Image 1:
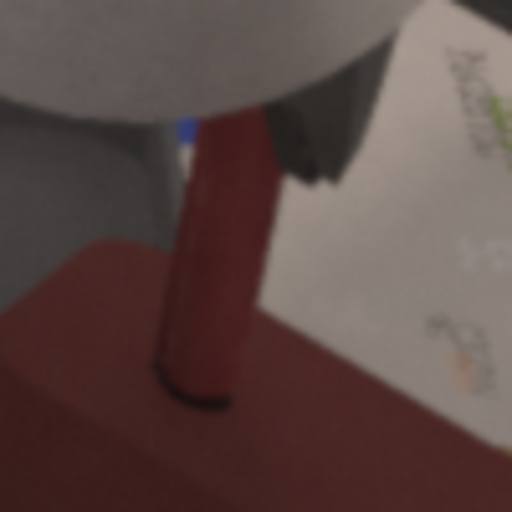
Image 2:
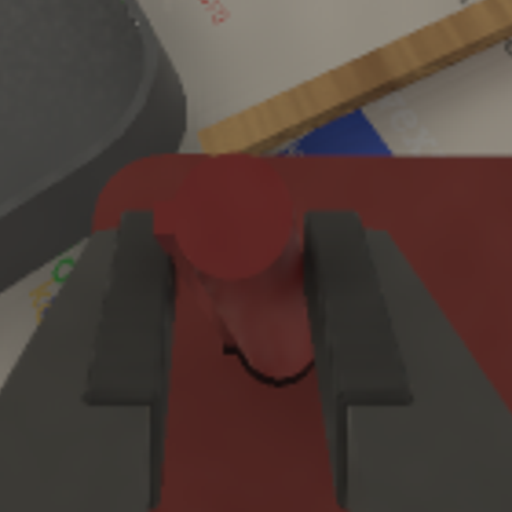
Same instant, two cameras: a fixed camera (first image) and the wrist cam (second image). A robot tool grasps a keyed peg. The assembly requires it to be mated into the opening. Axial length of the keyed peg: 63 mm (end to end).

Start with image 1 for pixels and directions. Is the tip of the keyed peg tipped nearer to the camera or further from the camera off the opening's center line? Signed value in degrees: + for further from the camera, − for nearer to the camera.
15
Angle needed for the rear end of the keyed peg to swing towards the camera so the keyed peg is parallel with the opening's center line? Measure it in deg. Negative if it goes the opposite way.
-15
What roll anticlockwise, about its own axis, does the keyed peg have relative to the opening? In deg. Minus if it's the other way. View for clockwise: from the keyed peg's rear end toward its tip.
0
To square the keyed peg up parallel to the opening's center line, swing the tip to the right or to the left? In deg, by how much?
left, 9°
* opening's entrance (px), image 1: (195, 387)
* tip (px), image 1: (204, 369)
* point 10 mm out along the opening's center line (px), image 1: (222, 326)
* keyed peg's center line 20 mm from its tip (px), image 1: (226, 258)
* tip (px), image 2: (278, 332)
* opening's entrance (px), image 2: (277, 343)
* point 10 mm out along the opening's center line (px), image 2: (279, 307)
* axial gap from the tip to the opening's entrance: 0.30 cm
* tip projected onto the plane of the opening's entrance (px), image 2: (278, 343)
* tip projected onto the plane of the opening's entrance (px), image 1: (196, 387)
